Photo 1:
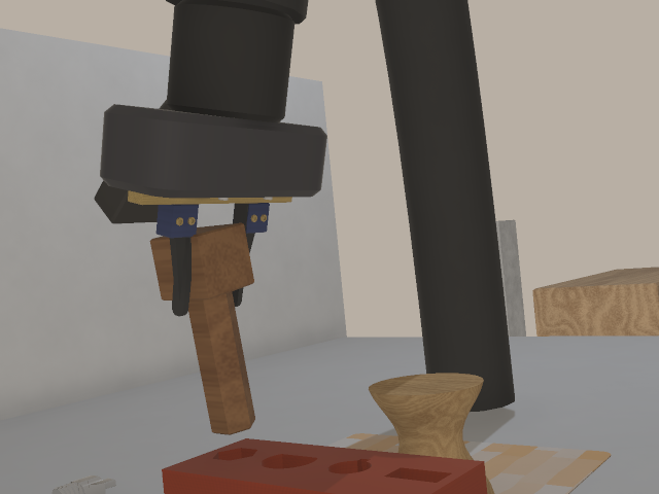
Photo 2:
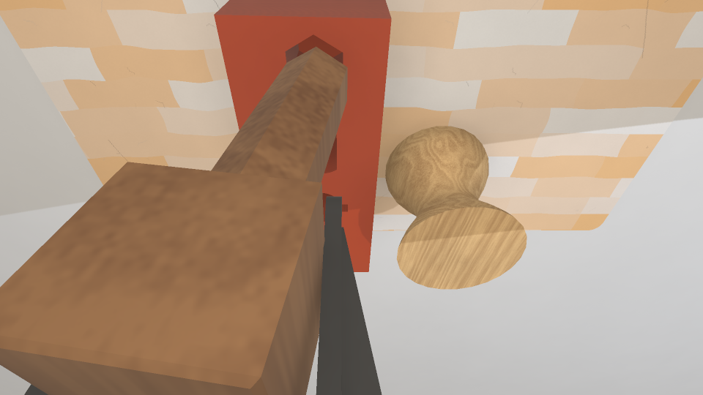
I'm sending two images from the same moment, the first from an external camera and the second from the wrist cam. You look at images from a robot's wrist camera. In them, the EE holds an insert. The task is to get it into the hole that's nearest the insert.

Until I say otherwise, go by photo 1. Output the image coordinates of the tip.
[234, 427]
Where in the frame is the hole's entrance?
[235, 454]
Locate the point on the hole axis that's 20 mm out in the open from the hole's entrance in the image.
[231, 418]
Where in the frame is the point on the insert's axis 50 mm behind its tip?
[218, 341]
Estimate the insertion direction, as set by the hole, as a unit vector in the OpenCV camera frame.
[0.10, 1.00, 0.01]
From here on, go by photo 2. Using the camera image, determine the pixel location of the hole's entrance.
[315, 68]
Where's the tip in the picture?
[318, 80]
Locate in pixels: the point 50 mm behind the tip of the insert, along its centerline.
[280, 158]
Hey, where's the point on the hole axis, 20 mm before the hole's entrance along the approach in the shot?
[311, 89]
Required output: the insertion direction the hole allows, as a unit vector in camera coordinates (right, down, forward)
[0.00, -0.66, 0.75]
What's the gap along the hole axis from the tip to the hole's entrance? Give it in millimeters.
14.4 mm
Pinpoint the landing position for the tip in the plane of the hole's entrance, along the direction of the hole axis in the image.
[320, 66]
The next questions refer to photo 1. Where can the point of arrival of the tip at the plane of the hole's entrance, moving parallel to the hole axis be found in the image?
[236, 452]
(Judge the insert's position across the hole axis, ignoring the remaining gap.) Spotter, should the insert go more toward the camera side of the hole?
Yes
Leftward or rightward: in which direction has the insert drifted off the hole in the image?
Rightward
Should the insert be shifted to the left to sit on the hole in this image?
Yes
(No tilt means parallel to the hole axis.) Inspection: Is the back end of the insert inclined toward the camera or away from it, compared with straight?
The back end is inclined 7° toward the camera.
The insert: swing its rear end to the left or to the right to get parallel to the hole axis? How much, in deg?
Right, 5 deg
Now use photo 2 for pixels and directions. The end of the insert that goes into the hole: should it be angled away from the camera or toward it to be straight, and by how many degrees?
Away from the camera, 3°
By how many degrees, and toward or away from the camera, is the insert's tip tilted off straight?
3 degrees, toward the camera.
